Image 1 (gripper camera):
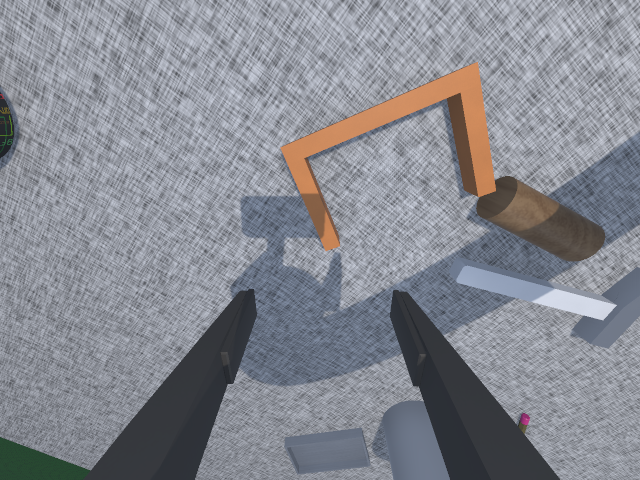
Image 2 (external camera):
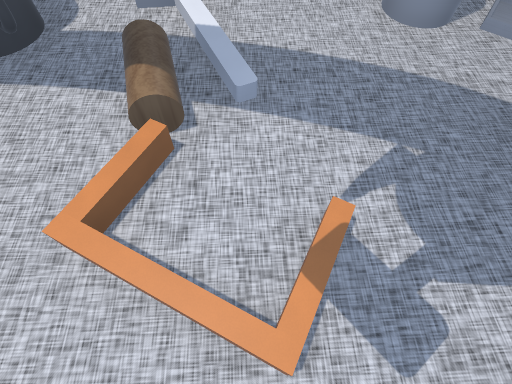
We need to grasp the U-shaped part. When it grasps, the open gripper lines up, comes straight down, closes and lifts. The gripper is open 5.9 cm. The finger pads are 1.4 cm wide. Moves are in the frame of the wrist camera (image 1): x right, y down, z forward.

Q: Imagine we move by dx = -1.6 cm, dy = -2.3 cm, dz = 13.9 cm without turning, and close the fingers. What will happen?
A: A finger hits the U-shaped part on the way in.

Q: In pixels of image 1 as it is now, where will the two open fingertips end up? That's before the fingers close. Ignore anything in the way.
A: [273, 243] and [335, 244]

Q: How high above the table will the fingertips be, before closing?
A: 0.9 cm

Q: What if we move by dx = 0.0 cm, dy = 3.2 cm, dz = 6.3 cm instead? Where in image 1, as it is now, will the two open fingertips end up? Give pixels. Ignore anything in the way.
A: [278, 327] and [366, 328]

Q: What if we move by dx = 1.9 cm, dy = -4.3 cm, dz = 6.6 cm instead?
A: [307, 217] and [393, 217]

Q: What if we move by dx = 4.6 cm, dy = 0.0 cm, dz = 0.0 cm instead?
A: [360, 301] and [496, 303]

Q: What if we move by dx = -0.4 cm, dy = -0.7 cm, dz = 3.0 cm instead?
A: [261, 276] and [369, 276]

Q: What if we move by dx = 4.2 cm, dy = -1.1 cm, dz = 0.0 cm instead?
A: [350, 277] and [486, 278]

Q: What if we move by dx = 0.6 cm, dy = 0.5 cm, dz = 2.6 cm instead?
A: [278, 300] and [388, 301]

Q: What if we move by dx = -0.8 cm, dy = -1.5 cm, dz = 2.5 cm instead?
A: [252, 262] and [364, 263]

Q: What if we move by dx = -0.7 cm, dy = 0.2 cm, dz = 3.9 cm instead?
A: [259, 290] and [360, 291]
